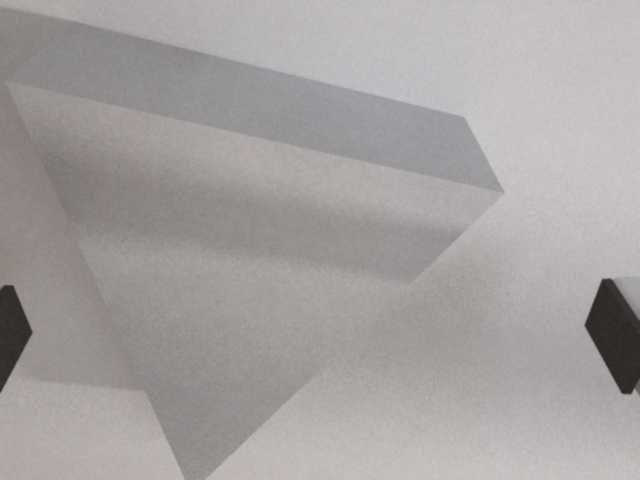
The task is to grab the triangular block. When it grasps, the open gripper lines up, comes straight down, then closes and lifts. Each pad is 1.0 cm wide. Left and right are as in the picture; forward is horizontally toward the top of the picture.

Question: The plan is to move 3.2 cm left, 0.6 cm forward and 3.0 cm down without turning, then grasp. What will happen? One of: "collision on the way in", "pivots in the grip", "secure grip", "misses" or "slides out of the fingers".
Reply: collision on the way in

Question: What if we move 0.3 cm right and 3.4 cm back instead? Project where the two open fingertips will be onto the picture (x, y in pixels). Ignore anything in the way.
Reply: (96, 440) and (558, 433)

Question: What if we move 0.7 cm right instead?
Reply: (68, 307) and (633, 301)

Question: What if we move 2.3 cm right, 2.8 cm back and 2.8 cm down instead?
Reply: (216, 315) and (610, 310)
